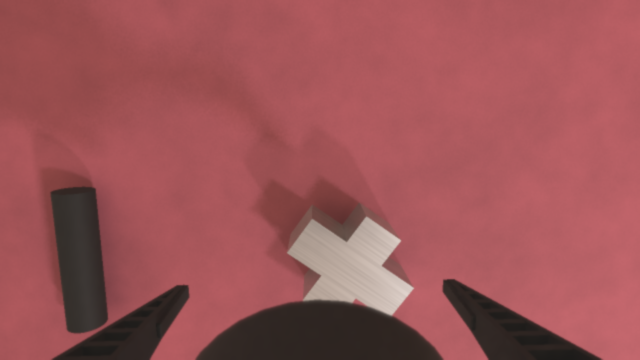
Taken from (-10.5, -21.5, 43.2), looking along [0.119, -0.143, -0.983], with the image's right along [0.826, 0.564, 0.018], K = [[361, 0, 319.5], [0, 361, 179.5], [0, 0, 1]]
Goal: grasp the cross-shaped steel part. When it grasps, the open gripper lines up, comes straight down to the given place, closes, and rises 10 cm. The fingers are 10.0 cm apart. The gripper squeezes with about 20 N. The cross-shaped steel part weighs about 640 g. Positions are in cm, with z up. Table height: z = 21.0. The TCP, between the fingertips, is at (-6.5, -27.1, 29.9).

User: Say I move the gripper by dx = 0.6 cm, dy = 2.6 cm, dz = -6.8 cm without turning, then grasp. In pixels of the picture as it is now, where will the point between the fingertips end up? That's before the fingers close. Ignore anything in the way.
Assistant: (350, 201)

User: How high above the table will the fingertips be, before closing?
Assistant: 2.2 cm

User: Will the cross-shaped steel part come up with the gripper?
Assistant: No.
